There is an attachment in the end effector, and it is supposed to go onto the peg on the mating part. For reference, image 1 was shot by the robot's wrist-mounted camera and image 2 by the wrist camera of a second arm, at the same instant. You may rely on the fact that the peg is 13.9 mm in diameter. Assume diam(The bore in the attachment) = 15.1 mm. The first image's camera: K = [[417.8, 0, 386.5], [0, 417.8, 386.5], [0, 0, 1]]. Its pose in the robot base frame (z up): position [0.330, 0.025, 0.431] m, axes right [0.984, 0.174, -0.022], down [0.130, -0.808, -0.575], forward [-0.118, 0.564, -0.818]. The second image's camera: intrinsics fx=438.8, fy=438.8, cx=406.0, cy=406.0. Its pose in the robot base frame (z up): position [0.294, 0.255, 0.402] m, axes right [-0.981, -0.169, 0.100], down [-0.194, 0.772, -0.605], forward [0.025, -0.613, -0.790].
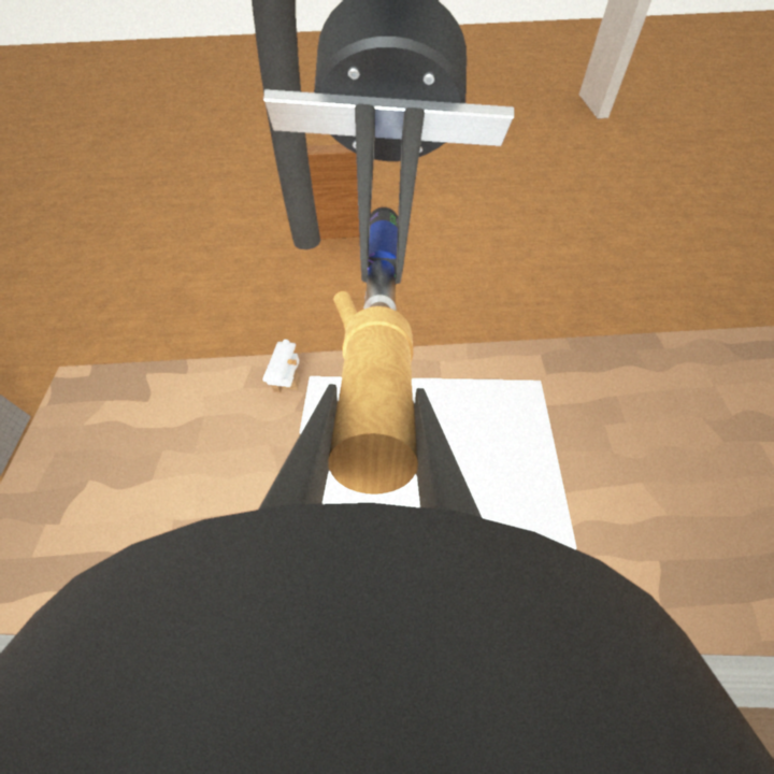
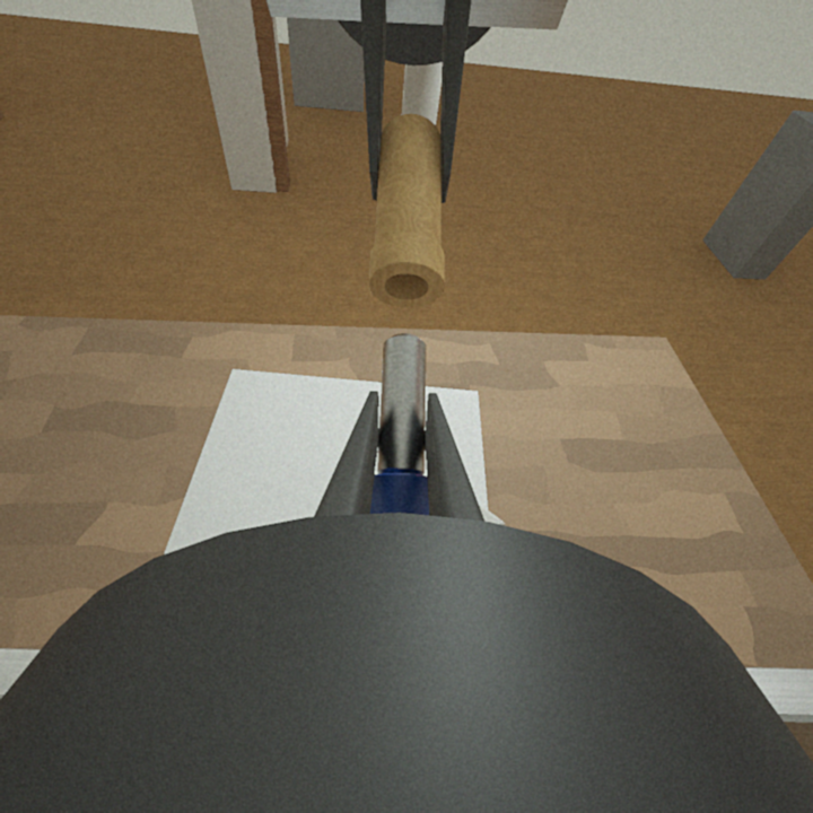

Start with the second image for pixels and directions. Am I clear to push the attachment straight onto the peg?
Yes. It's lined up and straight, so slide it straight on.
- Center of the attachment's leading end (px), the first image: (378, 336)
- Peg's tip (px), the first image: (379, 312)
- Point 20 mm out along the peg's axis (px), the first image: (378, 335)
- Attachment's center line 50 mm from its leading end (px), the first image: (374, 422)
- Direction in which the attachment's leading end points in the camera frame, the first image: [0.01, -0.60, 0.80]
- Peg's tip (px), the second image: (404, 340)
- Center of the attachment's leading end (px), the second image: (406, 287)
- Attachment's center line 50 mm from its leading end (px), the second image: (409, 175)
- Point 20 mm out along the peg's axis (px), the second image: (406, 288)
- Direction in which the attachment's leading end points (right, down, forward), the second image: [-0.03, 0.94, -0.34]
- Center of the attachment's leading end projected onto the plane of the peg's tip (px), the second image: (404, 340)
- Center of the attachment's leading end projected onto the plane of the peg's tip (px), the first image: (379, 312)
